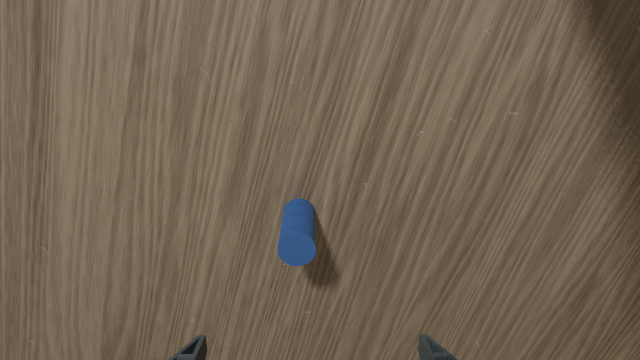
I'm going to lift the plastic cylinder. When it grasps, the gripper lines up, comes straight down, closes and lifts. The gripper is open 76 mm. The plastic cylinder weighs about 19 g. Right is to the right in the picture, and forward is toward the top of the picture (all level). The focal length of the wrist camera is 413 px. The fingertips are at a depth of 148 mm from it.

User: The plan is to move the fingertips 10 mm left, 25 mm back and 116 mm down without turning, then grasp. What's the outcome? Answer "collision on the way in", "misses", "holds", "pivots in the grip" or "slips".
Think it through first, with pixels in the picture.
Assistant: Open fingertips: (238, 236) and (357, 236)
Their height above the table: 32 mm
Way in: clear.
The fingers overlap it by 16 mm from their tips.
Width at the pads: 22 mm
Once gripped, the pads press on it head-on.
Weight: about 19 g
Center of mass: (298, 230), 0 mm horizontally from the middle of where it's gripped
The pads can hold that.
Answer: holds
